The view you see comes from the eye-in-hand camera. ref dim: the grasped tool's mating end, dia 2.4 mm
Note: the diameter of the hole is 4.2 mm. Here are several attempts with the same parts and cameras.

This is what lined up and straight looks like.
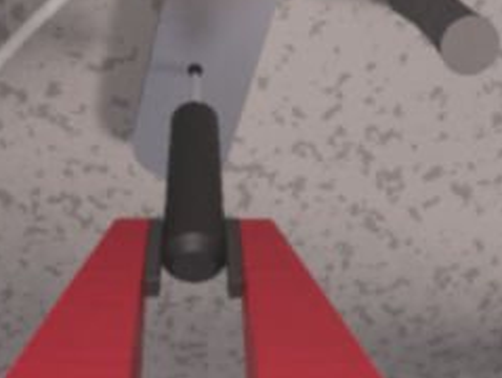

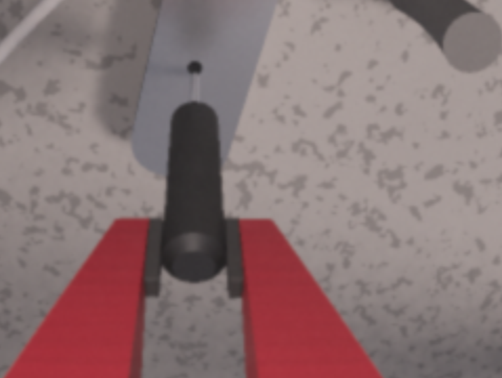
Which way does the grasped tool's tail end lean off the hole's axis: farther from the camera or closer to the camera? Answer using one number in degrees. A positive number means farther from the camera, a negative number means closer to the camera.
0
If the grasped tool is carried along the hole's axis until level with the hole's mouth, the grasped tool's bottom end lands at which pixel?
(195, 72)

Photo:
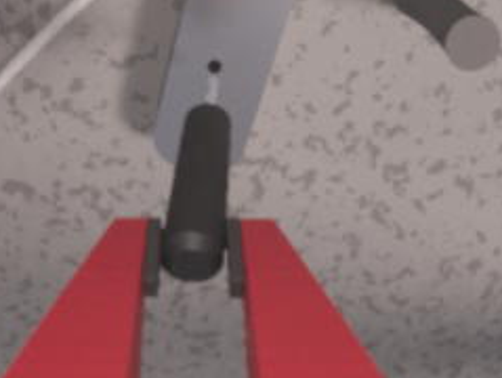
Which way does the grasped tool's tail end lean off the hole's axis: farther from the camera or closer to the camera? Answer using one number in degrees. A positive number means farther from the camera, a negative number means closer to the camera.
-1
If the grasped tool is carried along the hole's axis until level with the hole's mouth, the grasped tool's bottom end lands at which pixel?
(212, 60)

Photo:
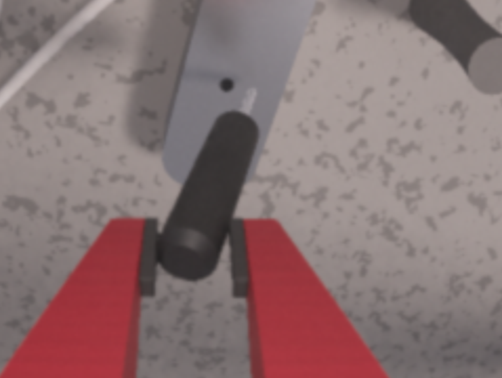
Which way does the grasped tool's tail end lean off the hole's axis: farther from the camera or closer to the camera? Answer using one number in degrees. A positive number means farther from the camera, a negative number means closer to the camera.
-5
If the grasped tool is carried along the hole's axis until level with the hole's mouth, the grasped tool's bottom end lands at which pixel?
(252, 81)

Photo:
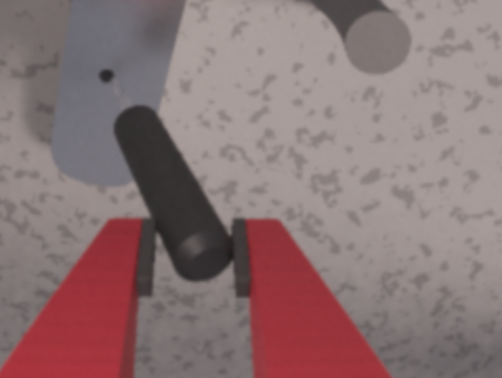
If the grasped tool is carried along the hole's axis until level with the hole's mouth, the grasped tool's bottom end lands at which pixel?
(112, 75)

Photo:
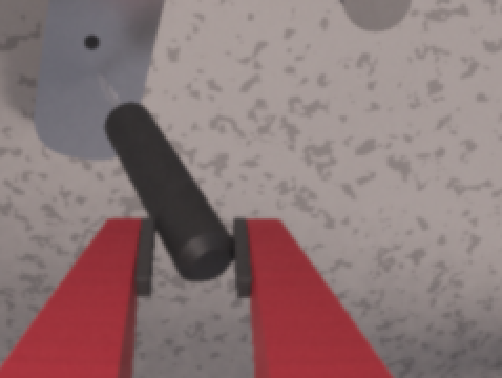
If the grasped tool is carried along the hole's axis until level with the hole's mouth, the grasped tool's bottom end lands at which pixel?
(98, 73)

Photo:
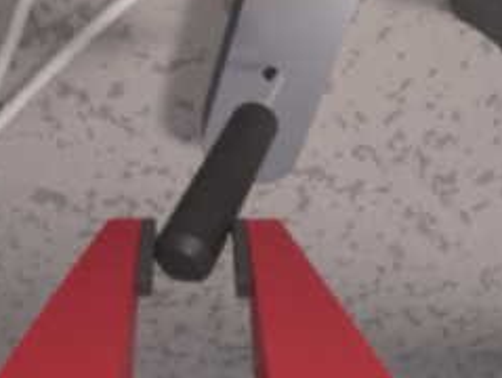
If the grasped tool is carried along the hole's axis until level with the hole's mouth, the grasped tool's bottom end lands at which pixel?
(280, 68)

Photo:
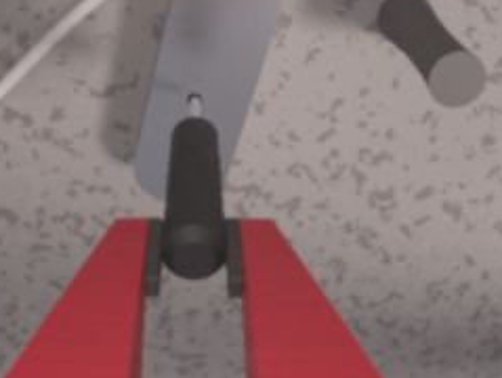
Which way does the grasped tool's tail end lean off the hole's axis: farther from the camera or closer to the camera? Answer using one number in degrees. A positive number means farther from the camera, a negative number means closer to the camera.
-6
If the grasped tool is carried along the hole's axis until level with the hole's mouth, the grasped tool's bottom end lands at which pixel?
(195, 90)
